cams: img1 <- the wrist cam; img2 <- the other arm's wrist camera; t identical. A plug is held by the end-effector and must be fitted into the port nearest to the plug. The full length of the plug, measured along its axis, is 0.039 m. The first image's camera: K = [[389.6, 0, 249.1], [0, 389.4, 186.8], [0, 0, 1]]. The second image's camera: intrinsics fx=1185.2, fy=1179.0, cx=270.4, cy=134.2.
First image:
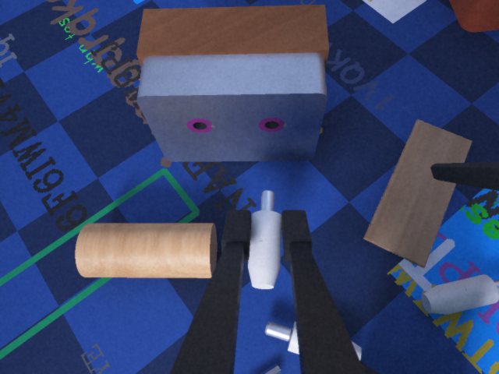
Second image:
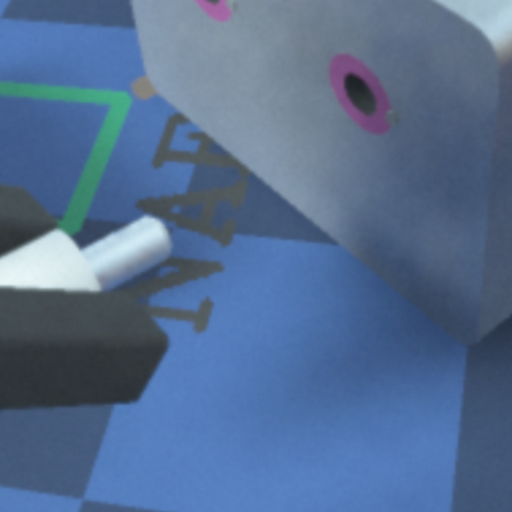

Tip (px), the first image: (268, 192)
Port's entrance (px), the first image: (271, 125)
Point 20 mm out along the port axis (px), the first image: (272, 166)
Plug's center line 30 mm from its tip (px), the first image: (264, 262)
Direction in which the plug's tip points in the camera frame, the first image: [0.07, -0.89, 0.46]
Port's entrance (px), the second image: (360, 94)
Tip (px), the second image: (162, 234)
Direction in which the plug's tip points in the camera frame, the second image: [0.80, -0.42, 0.42]
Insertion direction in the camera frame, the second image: [0.76, -0.49, 0.42]
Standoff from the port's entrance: 30.0 mm
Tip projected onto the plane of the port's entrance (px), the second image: (351, 110)
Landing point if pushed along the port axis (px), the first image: (267, 130)
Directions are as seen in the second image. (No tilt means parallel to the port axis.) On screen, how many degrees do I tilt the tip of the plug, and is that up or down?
5°, up
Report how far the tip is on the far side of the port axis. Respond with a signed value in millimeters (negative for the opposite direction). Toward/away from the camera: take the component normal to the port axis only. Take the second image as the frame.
4.2
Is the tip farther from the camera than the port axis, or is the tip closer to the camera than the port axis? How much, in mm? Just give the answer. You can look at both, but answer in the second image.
Farther, 4.2 mm
